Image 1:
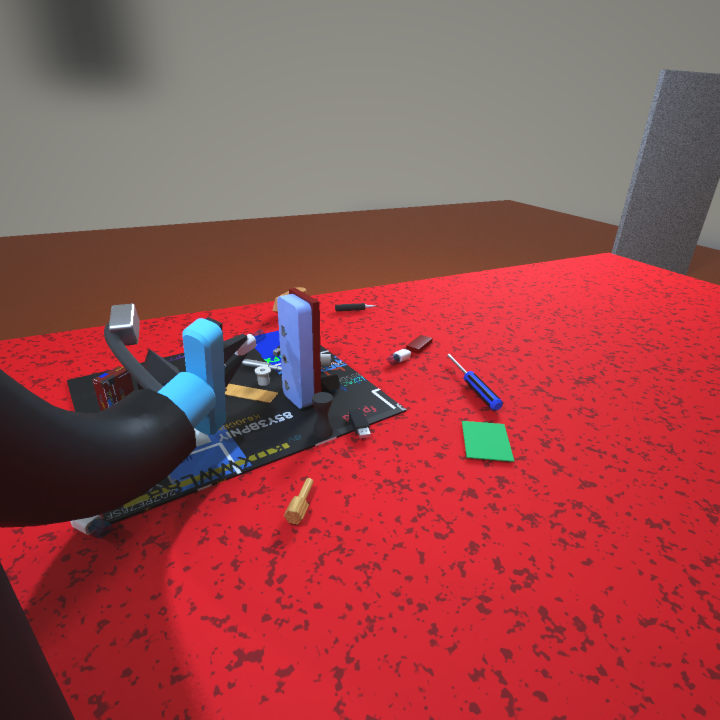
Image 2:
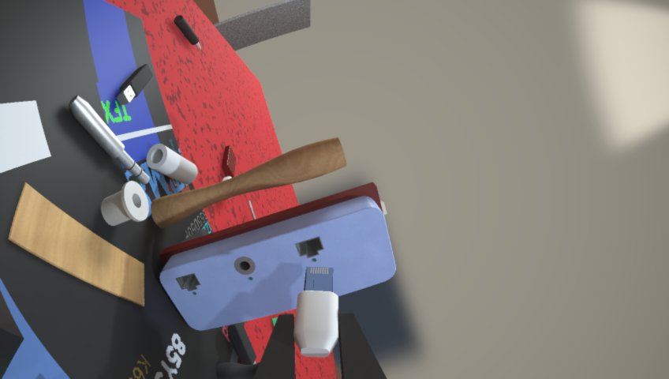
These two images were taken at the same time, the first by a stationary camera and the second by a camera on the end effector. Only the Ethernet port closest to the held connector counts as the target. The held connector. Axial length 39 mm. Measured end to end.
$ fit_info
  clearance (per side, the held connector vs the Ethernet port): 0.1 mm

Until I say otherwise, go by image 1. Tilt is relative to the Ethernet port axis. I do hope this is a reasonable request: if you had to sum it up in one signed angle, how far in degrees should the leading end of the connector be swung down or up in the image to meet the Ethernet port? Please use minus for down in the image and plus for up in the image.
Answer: -16°
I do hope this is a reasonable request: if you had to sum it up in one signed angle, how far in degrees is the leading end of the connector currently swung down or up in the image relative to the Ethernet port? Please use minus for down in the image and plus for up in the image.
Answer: +16°
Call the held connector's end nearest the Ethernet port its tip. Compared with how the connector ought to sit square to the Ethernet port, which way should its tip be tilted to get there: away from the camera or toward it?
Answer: Toward it
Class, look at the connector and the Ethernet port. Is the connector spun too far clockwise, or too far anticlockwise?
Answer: clockwise
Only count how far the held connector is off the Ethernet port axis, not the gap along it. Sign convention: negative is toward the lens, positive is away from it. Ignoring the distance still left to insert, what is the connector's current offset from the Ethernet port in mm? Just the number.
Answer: -1.5
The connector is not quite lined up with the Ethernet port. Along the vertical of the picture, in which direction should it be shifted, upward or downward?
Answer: Downward
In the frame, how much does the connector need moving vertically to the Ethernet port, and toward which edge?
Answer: 2.8 mm, toward the bottom edge
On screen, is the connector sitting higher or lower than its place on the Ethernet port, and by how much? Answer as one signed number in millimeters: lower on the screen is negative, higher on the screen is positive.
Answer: +2.8 mm
